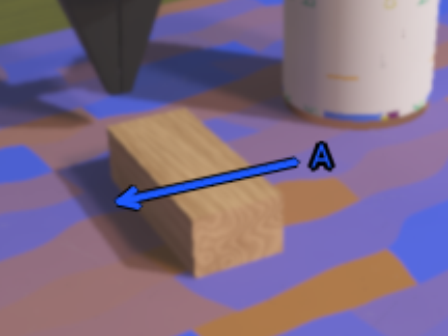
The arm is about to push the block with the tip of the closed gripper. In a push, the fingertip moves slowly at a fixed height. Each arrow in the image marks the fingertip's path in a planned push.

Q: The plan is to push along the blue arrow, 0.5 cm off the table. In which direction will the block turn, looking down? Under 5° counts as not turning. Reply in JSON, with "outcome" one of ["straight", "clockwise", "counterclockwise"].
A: {"outcome": "counterclockwise"}
